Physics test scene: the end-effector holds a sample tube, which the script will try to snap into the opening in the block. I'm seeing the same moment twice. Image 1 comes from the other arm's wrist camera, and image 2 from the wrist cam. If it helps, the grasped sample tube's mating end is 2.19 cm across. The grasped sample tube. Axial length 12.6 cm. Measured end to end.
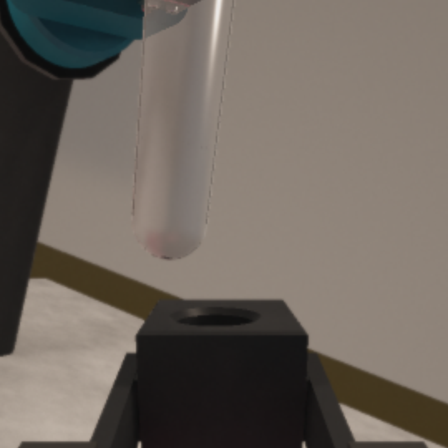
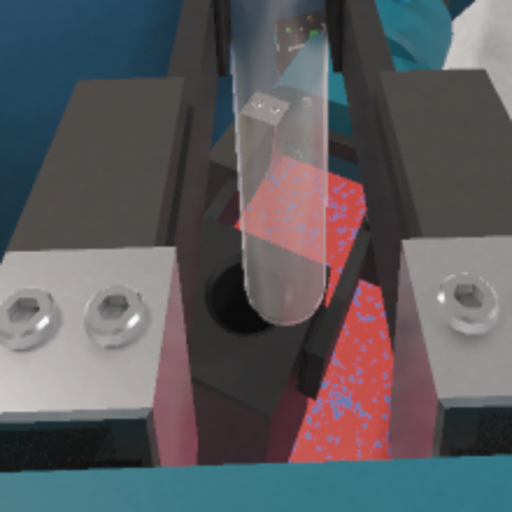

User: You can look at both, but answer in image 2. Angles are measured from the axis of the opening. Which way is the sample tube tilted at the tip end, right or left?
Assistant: Right
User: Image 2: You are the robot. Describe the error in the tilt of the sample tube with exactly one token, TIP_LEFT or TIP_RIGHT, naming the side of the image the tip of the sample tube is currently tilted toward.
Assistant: TIP_RIGHT
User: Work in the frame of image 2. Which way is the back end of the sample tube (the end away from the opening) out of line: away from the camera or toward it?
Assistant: Away from the camera
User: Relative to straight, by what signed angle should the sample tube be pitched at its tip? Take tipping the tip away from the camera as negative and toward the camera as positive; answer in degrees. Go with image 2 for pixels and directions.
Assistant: -8°
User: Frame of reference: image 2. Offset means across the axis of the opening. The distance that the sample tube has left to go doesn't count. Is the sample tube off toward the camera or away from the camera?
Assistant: toward the camera
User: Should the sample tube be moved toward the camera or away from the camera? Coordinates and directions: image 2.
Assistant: away from the camera
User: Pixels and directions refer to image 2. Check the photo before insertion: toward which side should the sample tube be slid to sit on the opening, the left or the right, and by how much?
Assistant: The left, 11 mm
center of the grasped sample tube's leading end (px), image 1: (166, 258)
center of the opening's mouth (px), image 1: (215, 315)
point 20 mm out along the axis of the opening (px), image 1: (215, 245)
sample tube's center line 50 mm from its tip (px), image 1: (184, 66)
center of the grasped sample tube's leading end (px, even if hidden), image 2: (285, 307)
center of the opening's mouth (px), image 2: (248, 292)
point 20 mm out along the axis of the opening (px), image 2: (251, 253)
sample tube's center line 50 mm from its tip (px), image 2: (282, 165)
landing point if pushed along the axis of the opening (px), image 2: (282, 337)
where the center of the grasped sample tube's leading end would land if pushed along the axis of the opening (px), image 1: (167, 310)
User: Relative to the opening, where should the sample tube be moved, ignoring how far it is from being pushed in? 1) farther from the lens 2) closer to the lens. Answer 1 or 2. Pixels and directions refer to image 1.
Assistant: 2
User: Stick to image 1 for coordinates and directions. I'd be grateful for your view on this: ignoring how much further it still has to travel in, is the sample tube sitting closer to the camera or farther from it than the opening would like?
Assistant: farther
